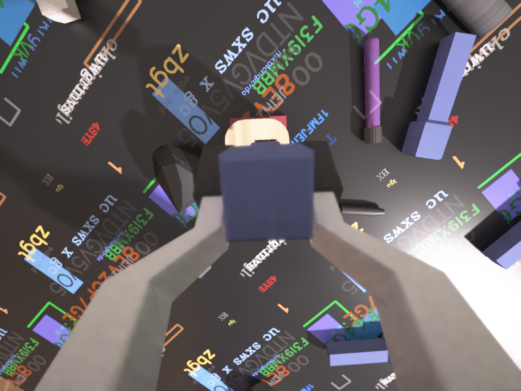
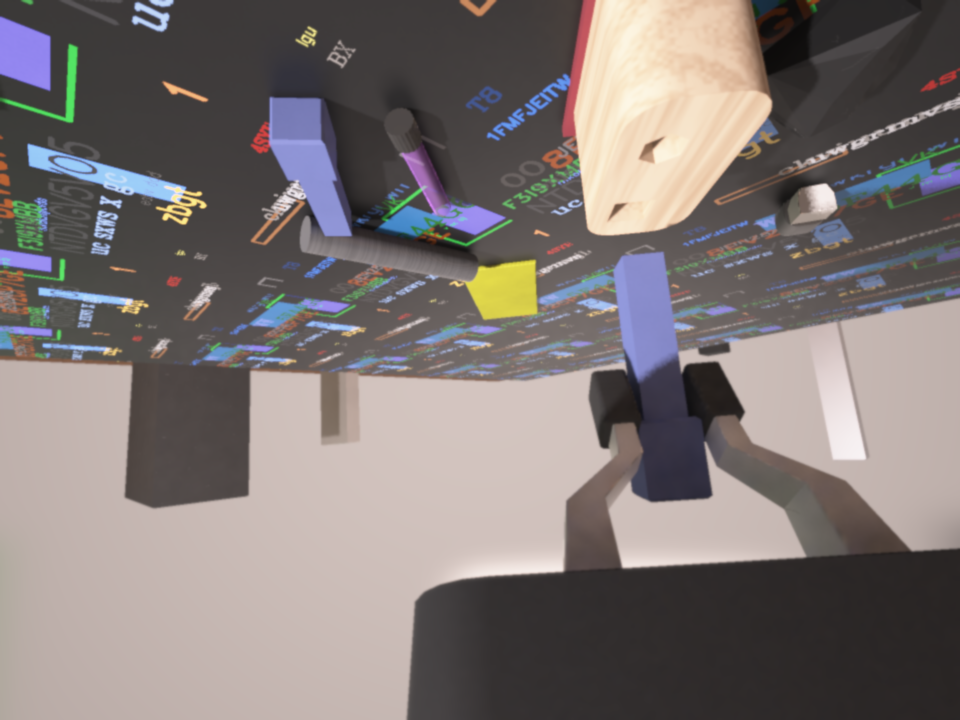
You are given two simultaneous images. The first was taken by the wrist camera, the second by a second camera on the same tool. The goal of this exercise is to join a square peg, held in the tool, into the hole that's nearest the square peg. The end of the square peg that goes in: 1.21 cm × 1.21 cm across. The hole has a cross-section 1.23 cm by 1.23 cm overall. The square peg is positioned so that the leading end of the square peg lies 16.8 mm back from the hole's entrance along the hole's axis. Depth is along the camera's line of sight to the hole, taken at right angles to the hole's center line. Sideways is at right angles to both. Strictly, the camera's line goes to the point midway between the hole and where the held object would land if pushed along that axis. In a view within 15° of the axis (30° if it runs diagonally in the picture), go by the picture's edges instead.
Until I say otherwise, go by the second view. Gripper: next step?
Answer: It's lined up and straight, so slide it straight in.

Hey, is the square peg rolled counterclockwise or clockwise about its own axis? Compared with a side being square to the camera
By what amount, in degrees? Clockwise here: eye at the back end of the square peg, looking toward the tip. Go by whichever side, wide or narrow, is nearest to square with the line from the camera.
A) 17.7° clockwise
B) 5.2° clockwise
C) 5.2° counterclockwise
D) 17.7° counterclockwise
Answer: A

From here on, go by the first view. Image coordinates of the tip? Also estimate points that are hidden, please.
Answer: [265, 155]

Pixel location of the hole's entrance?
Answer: [265, 151]

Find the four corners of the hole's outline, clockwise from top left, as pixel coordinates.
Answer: [253, 139], [277, 138], [277, 162], [254, 163]

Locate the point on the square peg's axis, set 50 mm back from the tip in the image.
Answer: [266, 177]

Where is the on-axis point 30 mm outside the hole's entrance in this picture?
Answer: [265, 158]

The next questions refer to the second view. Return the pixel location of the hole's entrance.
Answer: [630, 211]

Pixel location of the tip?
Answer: [637, 261]

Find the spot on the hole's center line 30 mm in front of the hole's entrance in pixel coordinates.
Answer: [642, 302]

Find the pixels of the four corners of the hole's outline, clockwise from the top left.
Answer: [614, 203], [655, 199], [644, 218], [606, 222]

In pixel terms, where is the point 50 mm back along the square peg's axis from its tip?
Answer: [659, 422]

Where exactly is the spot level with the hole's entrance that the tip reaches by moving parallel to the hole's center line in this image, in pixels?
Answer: [630, 211]

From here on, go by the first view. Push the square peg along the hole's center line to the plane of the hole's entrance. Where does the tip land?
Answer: [265, 151]
